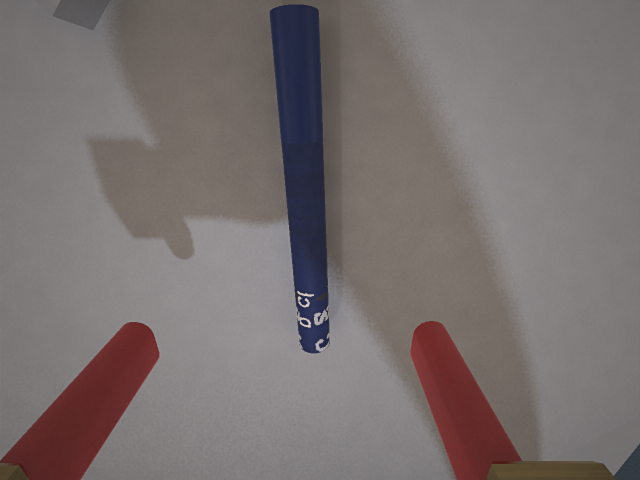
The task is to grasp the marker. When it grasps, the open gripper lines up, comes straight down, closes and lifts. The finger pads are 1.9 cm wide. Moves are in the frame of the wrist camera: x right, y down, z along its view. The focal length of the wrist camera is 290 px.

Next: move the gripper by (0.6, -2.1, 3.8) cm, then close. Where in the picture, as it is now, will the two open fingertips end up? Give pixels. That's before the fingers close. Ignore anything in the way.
(215, 269) and (398, 268)

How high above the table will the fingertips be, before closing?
0.6 cm

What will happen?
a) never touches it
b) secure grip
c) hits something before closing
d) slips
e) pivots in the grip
b
